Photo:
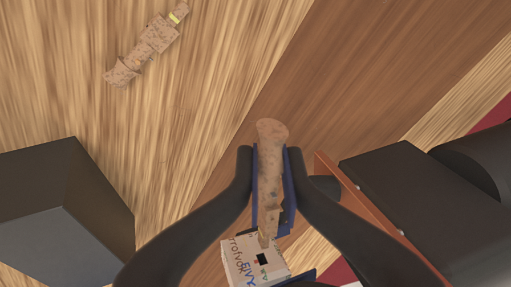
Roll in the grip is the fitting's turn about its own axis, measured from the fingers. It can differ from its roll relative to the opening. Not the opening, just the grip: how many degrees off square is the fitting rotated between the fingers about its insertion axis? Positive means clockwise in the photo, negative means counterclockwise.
-19°
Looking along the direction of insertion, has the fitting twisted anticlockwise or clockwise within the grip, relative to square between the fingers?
anticlockwise
